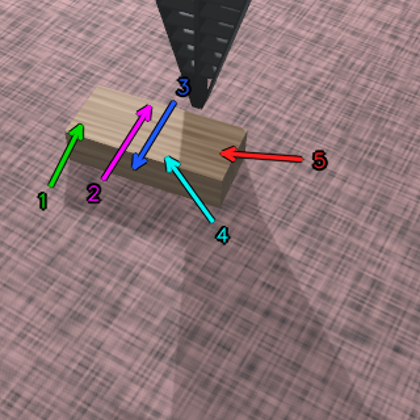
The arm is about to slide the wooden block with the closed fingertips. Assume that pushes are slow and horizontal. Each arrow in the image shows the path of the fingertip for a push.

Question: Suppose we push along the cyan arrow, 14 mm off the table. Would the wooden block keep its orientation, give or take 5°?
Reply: No.
